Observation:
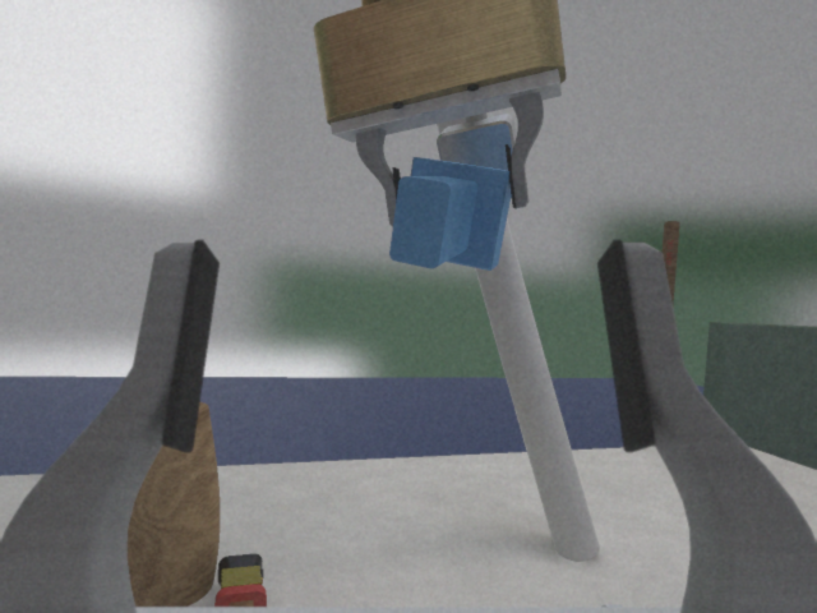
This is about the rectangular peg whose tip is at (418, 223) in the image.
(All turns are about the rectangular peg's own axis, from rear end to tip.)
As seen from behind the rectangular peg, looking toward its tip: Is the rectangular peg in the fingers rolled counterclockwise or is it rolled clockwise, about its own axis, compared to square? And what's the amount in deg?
19° counterclockwise
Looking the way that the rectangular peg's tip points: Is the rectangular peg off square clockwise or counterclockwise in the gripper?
counterclockwise
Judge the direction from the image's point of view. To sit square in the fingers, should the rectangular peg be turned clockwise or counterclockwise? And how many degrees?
19° counterclockwise
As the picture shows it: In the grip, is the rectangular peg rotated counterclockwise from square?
no
